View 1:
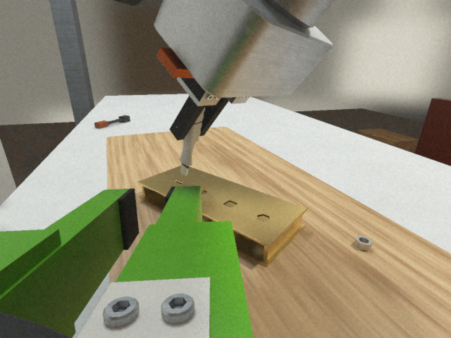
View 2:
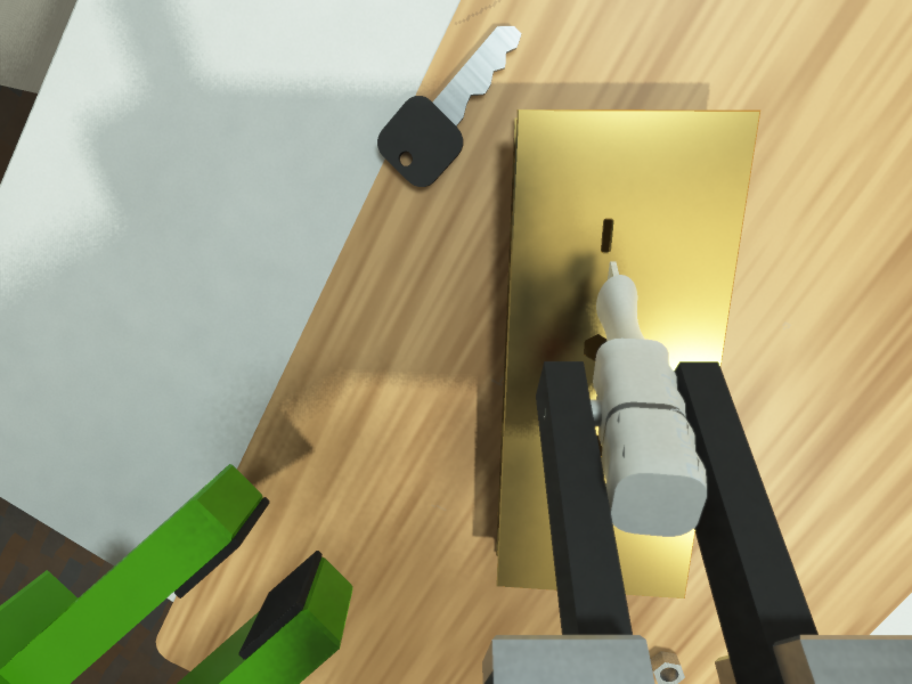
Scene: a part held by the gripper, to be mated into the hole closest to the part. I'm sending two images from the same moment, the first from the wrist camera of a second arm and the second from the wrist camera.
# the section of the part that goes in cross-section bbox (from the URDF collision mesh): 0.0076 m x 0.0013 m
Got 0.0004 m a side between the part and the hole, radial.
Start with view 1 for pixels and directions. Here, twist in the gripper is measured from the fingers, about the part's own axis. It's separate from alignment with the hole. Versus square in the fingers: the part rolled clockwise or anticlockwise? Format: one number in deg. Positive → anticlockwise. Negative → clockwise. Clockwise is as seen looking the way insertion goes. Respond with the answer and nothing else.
3
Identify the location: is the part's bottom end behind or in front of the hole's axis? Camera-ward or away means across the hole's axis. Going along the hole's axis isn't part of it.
in front
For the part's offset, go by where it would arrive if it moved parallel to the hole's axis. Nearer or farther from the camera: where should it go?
farther
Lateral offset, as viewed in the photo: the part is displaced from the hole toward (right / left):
Right
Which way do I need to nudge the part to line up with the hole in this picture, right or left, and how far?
Left, 4.6 mm
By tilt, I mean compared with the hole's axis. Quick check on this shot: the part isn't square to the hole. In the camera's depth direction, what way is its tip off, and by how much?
Away from the camera, 18°
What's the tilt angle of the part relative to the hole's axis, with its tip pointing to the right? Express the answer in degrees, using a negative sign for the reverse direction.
-9
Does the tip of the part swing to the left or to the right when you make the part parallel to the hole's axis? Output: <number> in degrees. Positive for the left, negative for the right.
-9
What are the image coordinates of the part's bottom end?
[183, 174]
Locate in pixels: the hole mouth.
[178, 182]
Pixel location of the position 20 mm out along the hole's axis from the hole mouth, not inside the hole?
[177, 162]
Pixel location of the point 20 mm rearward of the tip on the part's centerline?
[186, 156]
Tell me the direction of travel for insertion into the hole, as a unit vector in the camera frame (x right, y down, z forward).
[-0.01, 0.92, 0.39]
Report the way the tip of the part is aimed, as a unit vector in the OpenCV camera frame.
[-0.22, 0.76, 0.62]
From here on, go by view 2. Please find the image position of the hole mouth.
[607, 236]
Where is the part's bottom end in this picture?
[610, 271]
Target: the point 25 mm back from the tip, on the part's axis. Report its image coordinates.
[621, 327]
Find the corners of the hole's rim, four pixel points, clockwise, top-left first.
[604, 219], [612, 219], [609, 252], [601, 252]
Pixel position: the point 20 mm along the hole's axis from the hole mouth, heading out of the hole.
[626, 242]
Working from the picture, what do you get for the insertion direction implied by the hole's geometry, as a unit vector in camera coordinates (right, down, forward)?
[0.07, -0.26, 0.96]
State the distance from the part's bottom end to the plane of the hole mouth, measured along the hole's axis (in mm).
10.3
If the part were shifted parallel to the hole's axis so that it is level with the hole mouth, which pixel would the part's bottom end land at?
[602, 266]
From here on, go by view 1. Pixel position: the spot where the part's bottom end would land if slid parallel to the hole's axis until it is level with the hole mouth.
[184, 184]
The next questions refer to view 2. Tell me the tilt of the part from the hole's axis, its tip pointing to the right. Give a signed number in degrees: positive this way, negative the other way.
5
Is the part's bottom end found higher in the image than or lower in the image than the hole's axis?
lower
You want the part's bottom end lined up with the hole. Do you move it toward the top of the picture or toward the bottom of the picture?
up
